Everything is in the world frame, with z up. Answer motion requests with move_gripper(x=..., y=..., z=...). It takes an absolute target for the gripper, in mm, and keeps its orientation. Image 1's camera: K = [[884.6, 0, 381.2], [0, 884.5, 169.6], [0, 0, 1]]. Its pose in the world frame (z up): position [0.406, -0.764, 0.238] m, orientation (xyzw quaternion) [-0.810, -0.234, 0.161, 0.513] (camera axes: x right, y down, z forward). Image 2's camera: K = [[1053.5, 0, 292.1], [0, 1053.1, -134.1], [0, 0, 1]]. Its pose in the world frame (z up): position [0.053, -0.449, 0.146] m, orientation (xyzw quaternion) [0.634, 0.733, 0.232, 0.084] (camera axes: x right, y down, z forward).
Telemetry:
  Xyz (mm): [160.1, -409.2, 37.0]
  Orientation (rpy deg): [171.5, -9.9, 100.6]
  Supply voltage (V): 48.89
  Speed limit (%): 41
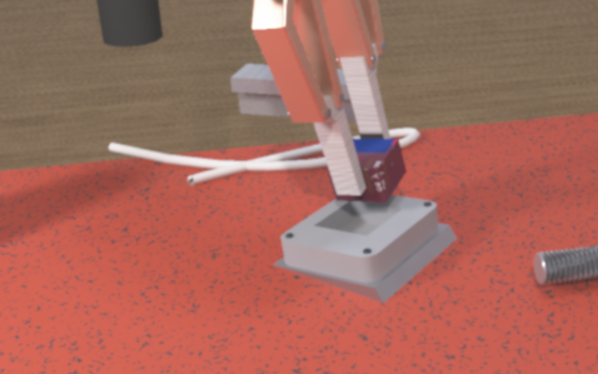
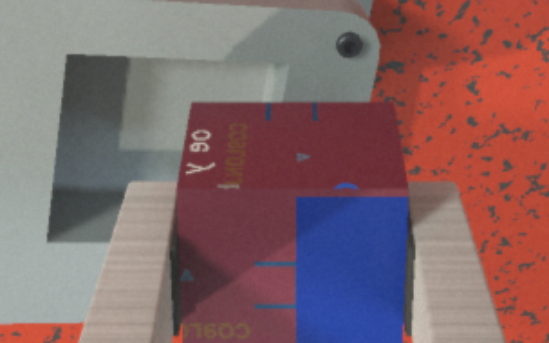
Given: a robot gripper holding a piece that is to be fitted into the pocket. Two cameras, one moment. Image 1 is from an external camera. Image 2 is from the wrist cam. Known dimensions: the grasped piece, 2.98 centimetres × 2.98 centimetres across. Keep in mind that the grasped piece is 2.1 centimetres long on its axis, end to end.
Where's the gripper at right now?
[160.1, -409.2, 37.0]
